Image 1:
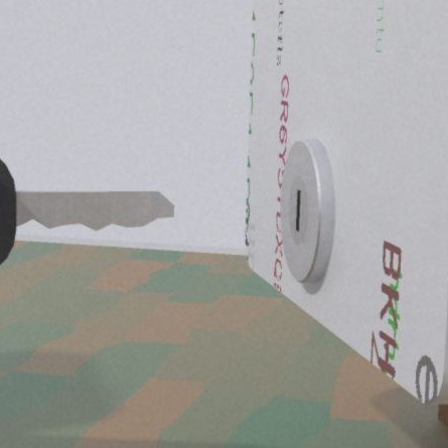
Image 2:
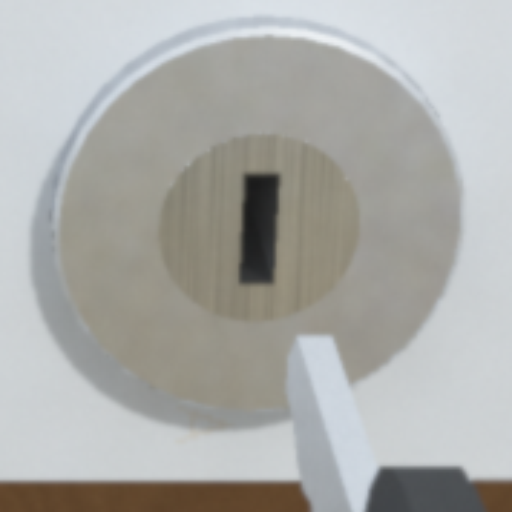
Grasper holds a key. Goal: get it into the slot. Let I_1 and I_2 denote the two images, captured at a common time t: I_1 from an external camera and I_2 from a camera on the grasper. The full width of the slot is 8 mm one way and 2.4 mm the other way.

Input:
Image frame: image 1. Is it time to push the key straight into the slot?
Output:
Yes. It's lined up and straight, so guide it straight in.

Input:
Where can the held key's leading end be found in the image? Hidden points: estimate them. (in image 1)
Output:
(173, 210)

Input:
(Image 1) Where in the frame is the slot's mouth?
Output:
(298, 210)

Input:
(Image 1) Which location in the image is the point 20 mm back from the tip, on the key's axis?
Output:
(65, 211)

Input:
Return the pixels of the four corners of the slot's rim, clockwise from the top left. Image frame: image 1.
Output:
(297, 189), (301, 190), (299, 232), (295, 230)

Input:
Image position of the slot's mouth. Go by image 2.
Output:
(259, 229)

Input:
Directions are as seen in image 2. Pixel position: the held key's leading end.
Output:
(303, 374)

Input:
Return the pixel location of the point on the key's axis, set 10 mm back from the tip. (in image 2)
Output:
(327, 451)

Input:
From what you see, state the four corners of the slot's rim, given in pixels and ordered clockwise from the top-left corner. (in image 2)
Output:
(243, 172), (280, 172), (274, 284), (238, 284)

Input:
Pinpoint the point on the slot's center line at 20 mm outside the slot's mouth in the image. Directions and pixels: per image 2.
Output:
(296, 346)

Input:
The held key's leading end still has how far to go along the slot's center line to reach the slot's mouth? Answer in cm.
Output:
2.4 cm

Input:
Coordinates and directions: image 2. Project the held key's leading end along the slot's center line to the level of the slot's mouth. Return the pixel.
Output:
(258, 228)

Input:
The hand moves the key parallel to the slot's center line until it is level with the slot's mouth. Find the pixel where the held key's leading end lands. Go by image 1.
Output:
(298, 210)
